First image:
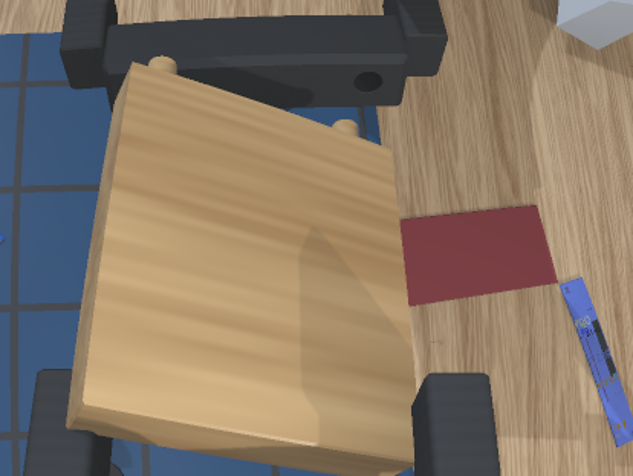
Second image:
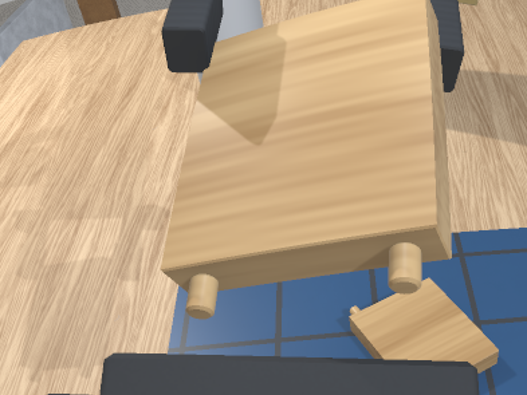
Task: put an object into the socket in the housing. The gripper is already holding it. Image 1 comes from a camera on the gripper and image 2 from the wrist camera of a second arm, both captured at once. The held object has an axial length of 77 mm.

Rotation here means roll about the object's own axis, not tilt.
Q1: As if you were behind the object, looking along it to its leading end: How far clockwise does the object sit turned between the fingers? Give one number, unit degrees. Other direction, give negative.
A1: 25

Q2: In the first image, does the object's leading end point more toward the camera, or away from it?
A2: away
